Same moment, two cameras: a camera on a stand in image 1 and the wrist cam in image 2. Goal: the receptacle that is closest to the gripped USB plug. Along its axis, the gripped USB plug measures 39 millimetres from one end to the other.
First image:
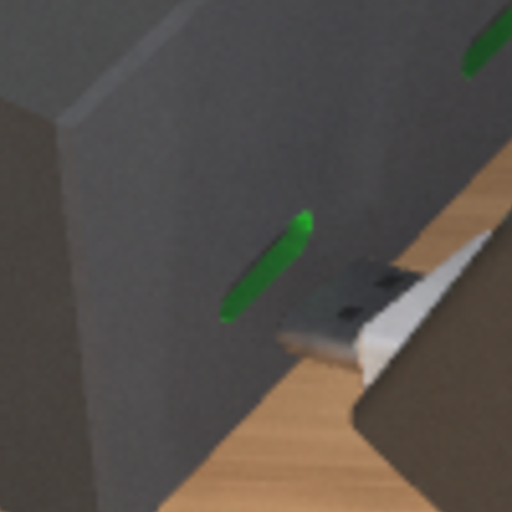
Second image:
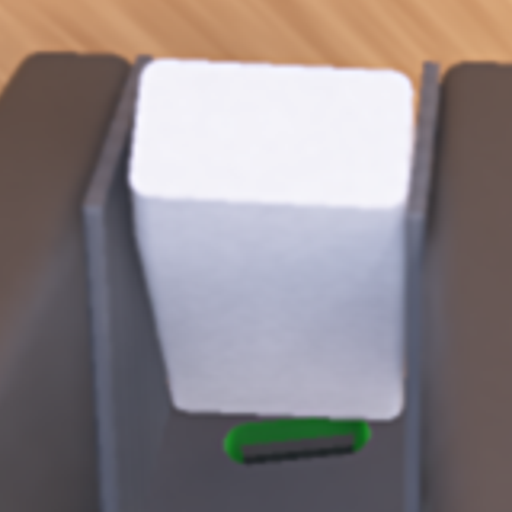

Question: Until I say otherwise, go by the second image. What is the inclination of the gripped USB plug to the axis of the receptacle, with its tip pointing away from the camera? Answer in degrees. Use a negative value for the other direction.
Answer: +11.4
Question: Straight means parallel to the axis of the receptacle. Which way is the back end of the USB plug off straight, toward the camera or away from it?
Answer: Toward the camera, by 11.4°.
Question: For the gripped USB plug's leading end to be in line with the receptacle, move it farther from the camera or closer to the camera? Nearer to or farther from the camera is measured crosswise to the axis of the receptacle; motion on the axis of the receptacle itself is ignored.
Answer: Closer
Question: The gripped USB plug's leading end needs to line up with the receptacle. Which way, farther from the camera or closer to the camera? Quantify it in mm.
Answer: Closer, 0.9 mm
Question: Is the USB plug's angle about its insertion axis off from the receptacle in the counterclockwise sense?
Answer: No.
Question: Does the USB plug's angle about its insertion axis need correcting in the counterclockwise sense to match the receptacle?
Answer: Yes.
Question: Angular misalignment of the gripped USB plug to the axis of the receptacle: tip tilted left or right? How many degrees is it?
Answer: Left, 0.2°
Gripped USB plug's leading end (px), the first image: x=322, y=303
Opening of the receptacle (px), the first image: x=266, y=267
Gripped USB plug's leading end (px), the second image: x=294, y=396
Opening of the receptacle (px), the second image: x=297, y=438
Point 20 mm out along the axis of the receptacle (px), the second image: x=280, y=261
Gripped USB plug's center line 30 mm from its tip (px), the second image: x=278, y=206
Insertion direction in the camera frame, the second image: [-0.04, 0.62, 0.78]
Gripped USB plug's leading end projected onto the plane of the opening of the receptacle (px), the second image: x=296, y=425
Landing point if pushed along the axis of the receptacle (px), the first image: x=267, y=279
